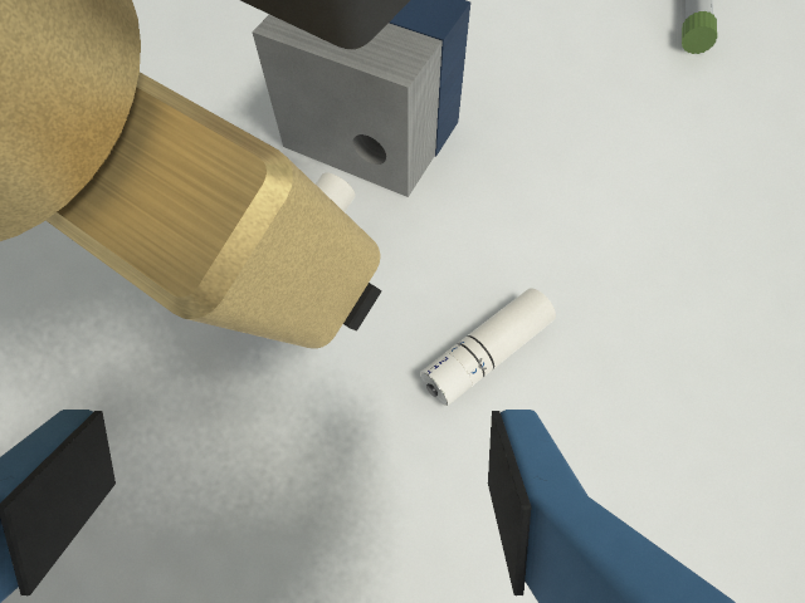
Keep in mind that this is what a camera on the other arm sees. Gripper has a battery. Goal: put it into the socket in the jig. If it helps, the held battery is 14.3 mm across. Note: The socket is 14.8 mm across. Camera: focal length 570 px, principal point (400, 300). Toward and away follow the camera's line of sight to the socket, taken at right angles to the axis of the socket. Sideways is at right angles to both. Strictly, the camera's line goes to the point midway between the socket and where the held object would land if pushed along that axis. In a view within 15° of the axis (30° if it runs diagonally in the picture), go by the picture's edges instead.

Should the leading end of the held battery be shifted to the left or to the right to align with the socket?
Right
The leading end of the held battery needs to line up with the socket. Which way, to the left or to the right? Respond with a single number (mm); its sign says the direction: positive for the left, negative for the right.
-1.5
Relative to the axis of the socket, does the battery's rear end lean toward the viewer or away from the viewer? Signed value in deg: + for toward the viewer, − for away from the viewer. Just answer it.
-7
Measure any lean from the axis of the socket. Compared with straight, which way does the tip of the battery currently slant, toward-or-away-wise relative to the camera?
Toward the camera
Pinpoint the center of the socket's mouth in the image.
(369, 149)
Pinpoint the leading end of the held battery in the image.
(338, 185)
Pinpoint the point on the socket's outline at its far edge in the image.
(363, 158)
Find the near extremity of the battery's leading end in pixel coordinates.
(343, 178)
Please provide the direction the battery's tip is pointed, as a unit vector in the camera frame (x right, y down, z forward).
[0.48, -0.82, 0.30]
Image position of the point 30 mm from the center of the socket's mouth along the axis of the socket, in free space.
(329, 205)
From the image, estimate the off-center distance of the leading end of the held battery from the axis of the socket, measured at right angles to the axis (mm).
3.4 mm
